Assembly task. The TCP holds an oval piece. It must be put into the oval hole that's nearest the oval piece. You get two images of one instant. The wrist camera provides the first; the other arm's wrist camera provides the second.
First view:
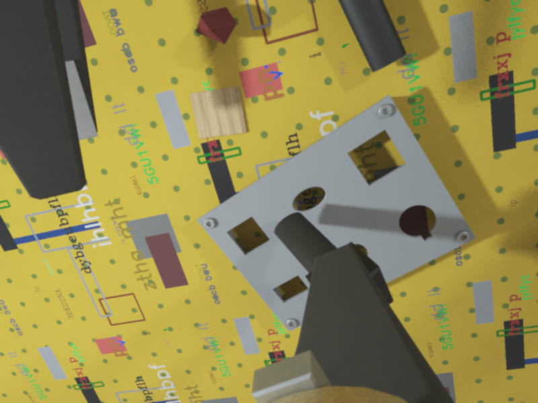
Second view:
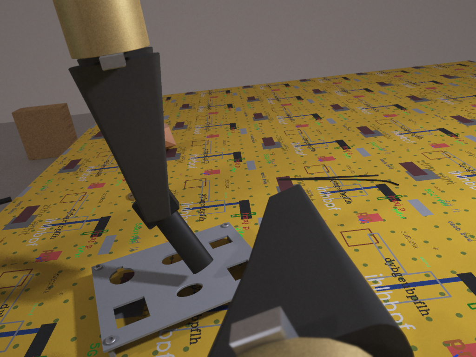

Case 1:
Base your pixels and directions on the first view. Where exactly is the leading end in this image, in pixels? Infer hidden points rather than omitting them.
(288, 223)
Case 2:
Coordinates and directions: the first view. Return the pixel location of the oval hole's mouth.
(309, 199)
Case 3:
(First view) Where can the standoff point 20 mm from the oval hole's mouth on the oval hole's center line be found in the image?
(309, 214)
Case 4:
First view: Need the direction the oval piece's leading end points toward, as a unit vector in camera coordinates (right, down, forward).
[-0.42, -0.45, 0.79]
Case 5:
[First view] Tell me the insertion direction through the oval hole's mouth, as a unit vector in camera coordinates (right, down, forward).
[0.10, -0.40, 0.91]
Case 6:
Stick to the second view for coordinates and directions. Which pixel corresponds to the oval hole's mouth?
(189, 289)
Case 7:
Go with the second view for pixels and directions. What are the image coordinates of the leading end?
(203, 266)
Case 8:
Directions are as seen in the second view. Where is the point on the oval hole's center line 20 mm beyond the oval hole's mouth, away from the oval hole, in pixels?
(184, 267)
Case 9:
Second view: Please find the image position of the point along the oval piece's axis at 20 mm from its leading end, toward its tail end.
(187, 245)
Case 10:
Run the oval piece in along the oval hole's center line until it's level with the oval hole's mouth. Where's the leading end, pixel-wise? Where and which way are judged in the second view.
(206, 282)
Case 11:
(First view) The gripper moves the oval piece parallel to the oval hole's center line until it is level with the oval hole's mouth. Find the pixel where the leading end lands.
(289, 211)
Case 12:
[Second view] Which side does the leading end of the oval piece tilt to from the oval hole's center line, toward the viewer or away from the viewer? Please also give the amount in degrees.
19 deg toward
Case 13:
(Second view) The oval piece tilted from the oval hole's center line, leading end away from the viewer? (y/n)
No
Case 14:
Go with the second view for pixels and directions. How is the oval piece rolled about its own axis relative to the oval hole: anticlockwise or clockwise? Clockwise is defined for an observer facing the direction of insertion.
Clockwise
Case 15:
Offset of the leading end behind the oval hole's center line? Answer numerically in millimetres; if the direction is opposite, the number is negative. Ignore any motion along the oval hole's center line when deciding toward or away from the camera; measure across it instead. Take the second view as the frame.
2.9
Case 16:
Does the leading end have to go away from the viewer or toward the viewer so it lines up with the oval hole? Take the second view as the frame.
Toward
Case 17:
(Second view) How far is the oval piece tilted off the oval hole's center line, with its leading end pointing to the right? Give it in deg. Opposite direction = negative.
25
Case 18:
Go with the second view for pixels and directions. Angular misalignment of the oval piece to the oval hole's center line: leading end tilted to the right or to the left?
Right
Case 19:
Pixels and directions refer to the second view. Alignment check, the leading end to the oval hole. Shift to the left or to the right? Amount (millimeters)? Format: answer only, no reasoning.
13.3 mm left
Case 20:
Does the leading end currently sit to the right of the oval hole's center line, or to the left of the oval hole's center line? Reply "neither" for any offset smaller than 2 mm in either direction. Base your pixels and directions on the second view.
Right
